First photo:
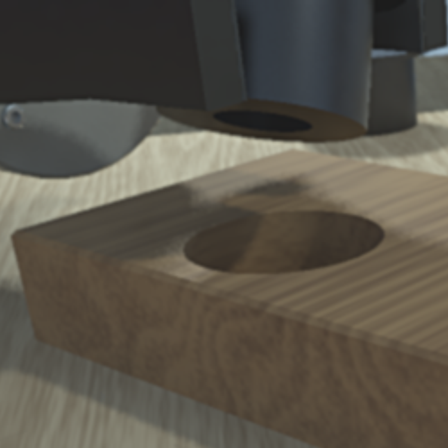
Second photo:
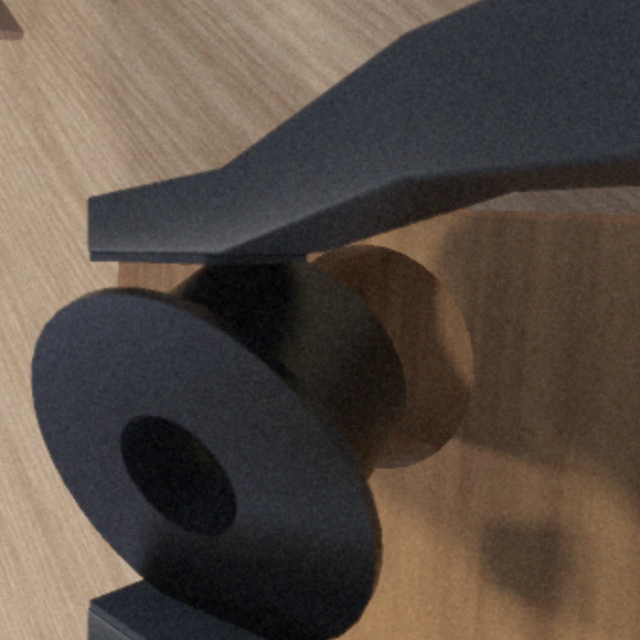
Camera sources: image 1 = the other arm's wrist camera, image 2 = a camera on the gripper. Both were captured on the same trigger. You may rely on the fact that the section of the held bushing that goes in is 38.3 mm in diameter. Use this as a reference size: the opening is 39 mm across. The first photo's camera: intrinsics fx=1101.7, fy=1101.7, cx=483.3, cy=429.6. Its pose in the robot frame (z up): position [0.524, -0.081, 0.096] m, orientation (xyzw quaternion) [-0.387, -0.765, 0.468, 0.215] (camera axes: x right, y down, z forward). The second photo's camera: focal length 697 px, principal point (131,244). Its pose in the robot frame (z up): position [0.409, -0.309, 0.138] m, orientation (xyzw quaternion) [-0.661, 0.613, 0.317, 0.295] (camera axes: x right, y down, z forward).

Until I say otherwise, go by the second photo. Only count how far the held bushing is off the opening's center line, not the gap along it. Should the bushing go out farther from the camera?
Yes

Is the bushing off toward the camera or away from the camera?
toward the camera

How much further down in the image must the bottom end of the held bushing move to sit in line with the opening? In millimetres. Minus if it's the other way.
1.0

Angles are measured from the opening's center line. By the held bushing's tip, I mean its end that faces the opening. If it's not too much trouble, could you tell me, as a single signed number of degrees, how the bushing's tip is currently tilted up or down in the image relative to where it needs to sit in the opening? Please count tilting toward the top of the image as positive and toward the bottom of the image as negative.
+25°

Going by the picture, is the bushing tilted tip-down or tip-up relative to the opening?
tip-up

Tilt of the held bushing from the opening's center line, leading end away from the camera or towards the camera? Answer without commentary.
Away

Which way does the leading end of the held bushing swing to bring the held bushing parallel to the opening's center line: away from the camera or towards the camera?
Towards
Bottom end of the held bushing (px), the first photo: (263,121)
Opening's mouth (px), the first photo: (284,240)
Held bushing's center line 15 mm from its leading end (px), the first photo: (267,39)
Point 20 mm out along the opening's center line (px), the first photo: (272,136)
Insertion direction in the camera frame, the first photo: [0.03, 0.88, 0.47]
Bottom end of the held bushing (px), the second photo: (281,362)
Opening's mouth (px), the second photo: (362,354)
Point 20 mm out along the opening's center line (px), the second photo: (289,367)
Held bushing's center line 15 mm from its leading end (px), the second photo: (230,416)
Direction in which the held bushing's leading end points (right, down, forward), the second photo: [0.62, -0.40, 0.68]
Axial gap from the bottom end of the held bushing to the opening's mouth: 22.9 mm
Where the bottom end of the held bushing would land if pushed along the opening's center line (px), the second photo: (365,348)
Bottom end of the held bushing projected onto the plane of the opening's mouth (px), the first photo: (278,241)

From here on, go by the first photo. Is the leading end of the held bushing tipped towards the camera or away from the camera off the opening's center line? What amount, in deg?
23 degrees towards
